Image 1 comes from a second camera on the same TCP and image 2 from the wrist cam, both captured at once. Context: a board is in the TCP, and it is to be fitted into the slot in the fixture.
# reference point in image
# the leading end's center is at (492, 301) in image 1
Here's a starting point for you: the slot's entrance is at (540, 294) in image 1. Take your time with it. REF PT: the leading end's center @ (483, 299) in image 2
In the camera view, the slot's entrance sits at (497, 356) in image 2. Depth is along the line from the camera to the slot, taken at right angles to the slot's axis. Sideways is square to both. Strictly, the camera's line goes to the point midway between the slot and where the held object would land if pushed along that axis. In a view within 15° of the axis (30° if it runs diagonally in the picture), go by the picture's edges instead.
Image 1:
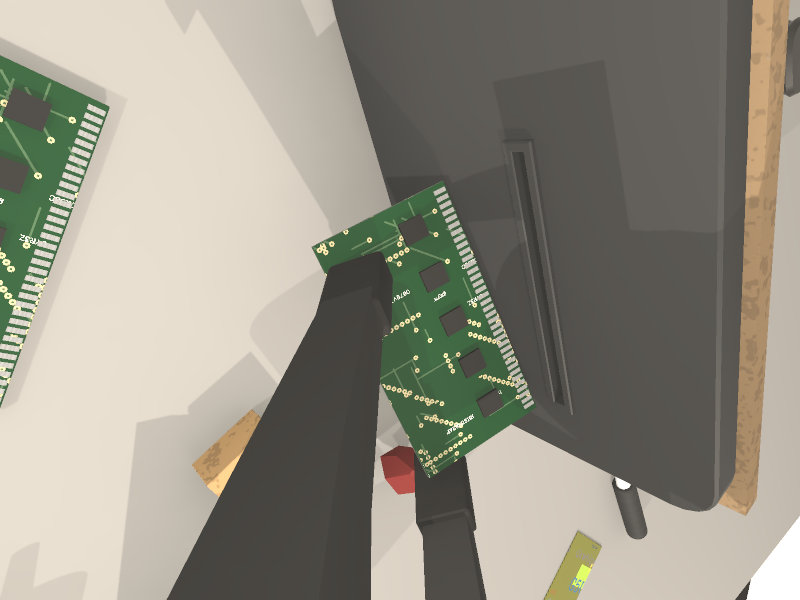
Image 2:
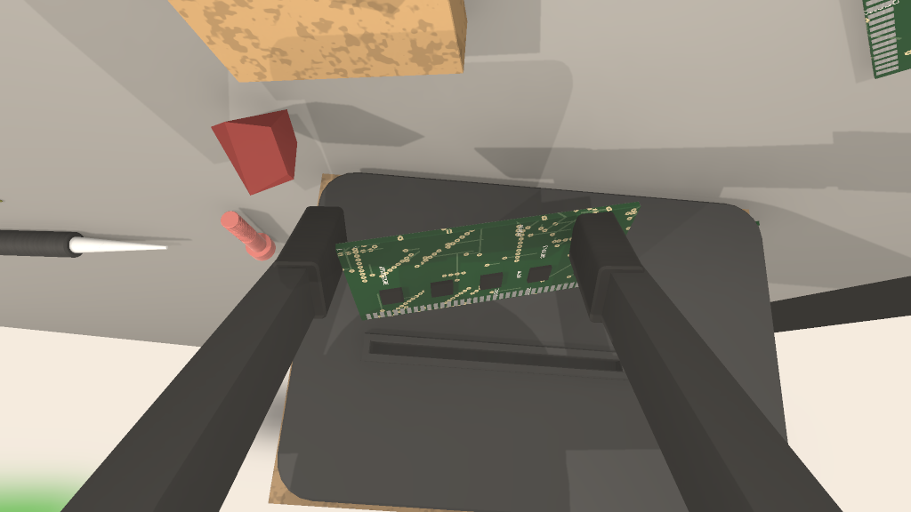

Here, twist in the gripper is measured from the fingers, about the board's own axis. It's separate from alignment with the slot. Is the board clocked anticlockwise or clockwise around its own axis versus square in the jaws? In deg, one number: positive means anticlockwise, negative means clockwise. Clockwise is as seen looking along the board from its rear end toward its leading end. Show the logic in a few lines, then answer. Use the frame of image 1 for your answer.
Across its leading end, its midline runs from (444, 186) to (533, 402)
Square in the fingers, that would run from (456, 186) to (521, 394)
So it's rolled about 11° anticlockwise
Answer: +11

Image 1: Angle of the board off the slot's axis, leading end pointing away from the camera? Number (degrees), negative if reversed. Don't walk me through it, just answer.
-13

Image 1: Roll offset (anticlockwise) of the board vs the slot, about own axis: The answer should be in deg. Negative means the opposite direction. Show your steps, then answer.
Across its leading end, its midline runs from (444, 186) to (533, 402)
Matched to the slot, that would run from (459, 187) to (518, 391)
So it's rolled about 13° anticlockwise
Answer: +13

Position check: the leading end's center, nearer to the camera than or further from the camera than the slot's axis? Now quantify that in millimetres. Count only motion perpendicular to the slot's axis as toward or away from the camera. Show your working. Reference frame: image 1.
Leading end at (492, 301), slot at (540, 294)
Gap along the axis ≈ 1.9 mm
Pushed straight in, it lands at (496, 298)
Its miss has a component of 36.8 px further from the camera
Scale that way ≈ 2.3 px/mm
Offset = 36.8 / 2.3 = 16.0 mm
Answer: further, 16.0 mm
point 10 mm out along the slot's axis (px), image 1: (516, 313)
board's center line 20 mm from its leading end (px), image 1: (434, 335)
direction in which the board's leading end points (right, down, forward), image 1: [0.85, -0.47, 0.24]
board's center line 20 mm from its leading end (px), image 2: (487, 266)
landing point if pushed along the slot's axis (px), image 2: (483, 301)

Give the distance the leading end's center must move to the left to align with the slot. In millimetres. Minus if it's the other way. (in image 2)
-4.1

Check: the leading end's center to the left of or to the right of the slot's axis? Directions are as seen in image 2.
left
